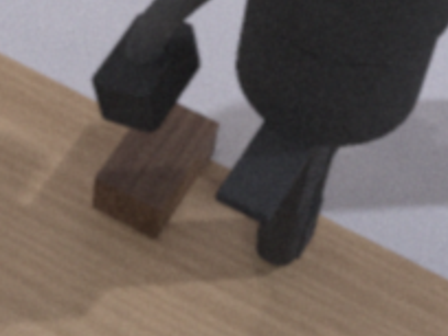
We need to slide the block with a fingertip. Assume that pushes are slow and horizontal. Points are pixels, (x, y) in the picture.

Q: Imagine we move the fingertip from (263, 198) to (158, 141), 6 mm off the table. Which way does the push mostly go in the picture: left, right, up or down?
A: left

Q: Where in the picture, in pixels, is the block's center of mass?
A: (155, 165)

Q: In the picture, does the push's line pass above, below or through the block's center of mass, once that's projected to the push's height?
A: Above it

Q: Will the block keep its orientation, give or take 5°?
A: No.
